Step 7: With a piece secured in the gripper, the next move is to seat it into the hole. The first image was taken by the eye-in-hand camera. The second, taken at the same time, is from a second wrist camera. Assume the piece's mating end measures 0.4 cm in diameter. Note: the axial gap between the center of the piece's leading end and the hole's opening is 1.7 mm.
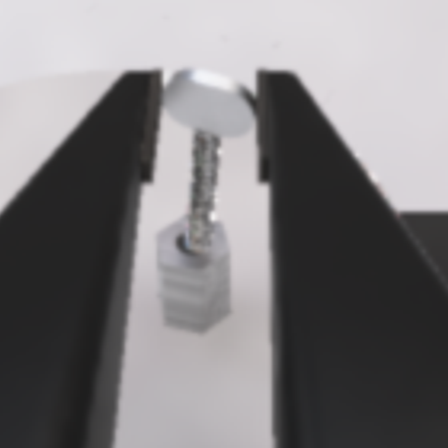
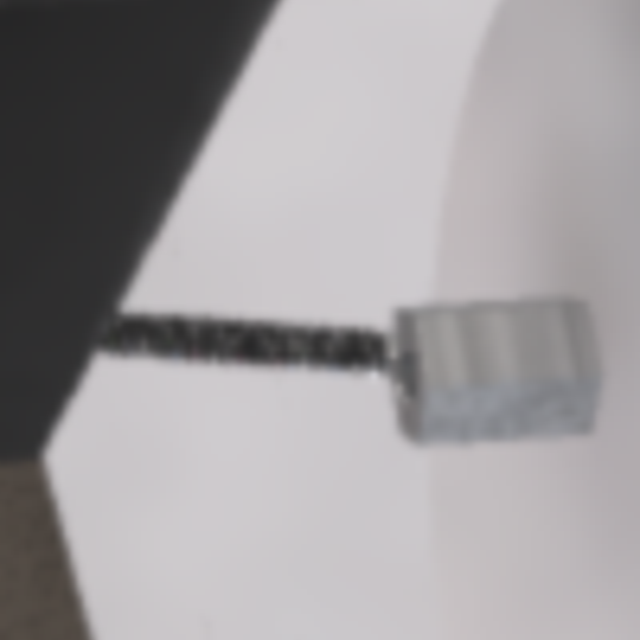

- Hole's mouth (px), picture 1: [192, 242]
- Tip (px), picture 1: [198, 243]
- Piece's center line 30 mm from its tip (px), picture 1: [210, 102]
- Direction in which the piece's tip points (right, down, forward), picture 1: [-0.11, 0.77, 0.63]
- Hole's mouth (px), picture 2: [406, 376]
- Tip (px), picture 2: [387, 353]
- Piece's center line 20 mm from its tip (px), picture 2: [141, 335]
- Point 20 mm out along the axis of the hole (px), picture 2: [160, 392]
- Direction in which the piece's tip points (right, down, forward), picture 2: [0.99, 0.07, 0.10]
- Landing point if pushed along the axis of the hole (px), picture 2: [408, 351]
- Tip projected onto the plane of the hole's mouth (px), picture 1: [198, 251]

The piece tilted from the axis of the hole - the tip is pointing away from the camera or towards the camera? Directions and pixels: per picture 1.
Away

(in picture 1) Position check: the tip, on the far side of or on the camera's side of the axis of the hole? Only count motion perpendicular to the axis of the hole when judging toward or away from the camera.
Camera's side

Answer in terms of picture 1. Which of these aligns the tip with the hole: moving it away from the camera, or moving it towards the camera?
Away
